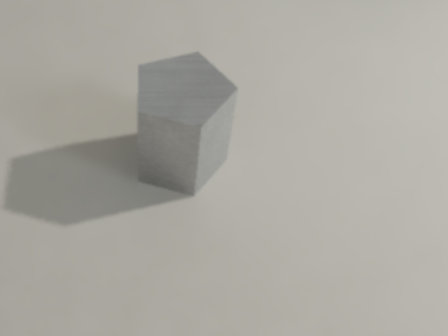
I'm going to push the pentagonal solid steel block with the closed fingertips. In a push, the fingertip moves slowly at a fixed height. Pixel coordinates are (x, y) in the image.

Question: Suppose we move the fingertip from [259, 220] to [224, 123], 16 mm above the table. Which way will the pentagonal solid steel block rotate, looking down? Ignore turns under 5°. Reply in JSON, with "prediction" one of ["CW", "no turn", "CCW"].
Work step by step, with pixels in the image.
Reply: In the image, it goes mostly up.
The center of mass is at [180, 125]. Projected to the push's height, it's at [179, 131].
The push's line passes right of the center of mass.
Pushing up, right of the center of mass, turns it counterclockwise.
Answer: {"prediction": "CCW"}
